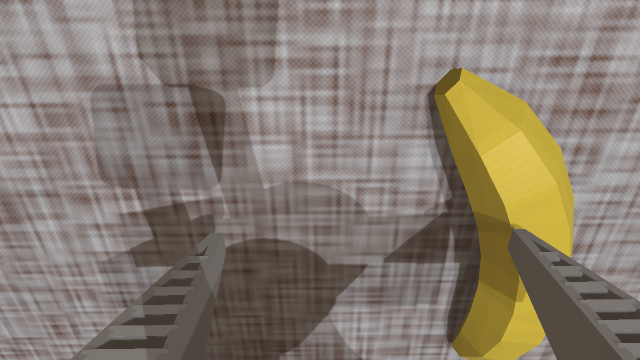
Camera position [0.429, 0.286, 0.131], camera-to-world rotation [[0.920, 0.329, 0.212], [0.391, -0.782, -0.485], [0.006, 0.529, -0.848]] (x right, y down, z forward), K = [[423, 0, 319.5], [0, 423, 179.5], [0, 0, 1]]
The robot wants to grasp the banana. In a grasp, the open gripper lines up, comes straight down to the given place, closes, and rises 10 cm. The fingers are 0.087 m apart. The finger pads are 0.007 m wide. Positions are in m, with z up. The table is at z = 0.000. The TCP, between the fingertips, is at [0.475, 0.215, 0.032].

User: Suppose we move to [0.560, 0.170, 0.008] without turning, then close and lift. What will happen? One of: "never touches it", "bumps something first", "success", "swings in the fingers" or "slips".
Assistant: success

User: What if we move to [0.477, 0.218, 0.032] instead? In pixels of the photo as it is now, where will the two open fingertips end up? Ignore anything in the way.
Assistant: [231, 235] and [520, 232]
